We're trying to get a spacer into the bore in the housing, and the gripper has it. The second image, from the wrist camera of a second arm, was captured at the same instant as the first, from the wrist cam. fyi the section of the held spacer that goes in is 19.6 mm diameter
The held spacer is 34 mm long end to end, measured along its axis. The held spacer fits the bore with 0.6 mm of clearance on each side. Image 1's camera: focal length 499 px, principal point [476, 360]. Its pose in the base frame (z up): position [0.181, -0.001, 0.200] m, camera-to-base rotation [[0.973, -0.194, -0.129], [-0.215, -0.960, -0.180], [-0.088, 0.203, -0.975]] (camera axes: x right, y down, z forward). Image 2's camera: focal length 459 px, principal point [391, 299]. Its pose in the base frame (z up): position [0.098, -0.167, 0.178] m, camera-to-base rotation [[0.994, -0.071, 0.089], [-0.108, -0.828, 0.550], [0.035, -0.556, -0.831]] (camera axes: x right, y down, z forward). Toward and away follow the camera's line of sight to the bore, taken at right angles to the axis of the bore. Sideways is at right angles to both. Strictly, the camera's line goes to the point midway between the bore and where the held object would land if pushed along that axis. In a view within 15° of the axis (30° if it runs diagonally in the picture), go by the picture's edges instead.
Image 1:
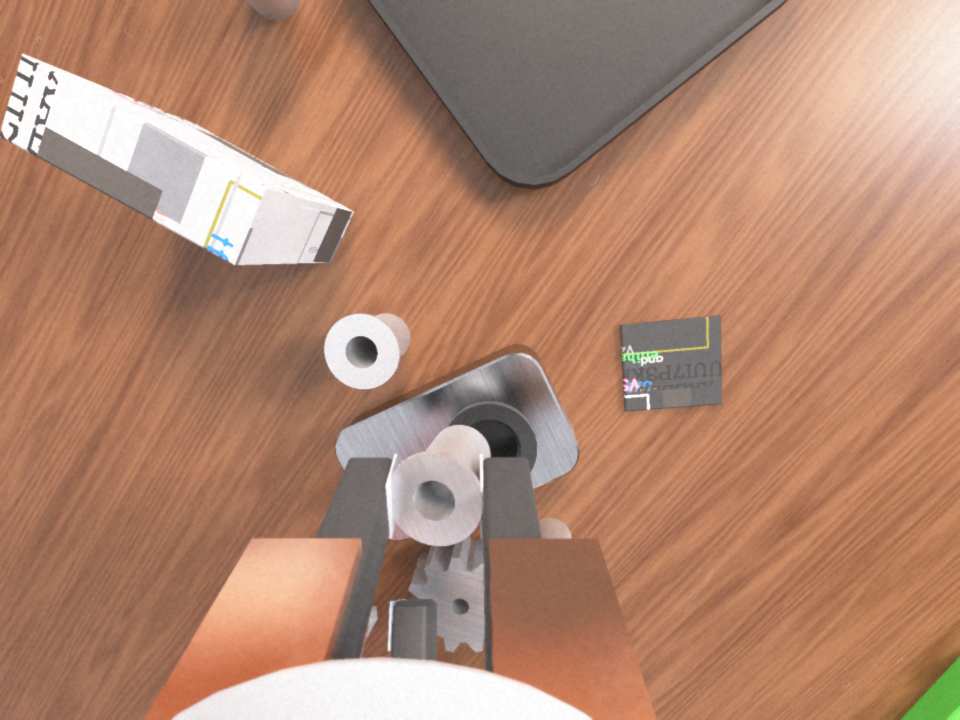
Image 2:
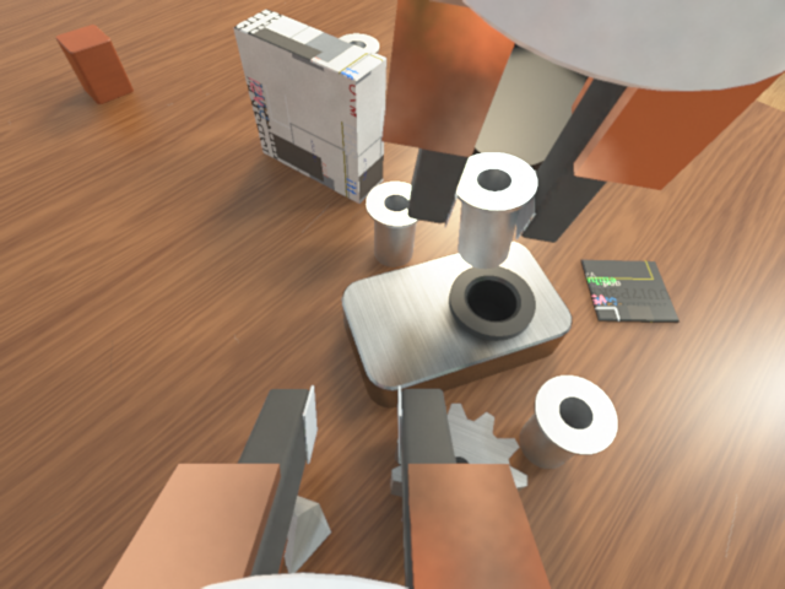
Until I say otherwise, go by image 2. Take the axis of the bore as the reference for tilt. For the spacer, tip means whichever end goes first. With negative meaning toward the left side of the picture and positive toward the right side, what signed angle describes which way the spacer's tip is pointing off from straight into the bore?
+5°

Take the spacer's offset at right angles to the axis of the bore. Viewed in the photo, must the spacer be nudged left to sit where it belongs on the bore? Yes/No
No

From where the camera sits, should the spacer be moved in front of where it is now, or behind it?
in front

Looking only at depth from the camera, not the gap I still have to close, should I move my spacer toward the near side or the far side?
Toward the near side.
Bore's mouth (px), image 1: [489, 449]
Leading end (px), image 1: [461, 453]
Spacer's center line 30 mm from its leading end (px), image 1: [437, 494]
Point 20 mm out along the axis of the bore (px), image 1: [486, 471]
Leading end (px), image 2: [483, 248]
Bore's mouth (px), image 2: [492, 298]
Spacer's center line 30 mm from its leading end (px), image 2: [492, 188]
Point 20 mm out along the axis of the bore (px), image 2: [504, 268]
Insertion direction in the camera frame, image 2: [-0.03, 0.56, 0.83]
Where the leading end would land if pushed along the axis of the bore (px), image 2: [473, 282]
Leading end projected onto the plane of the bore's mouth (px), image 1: [468, 430]
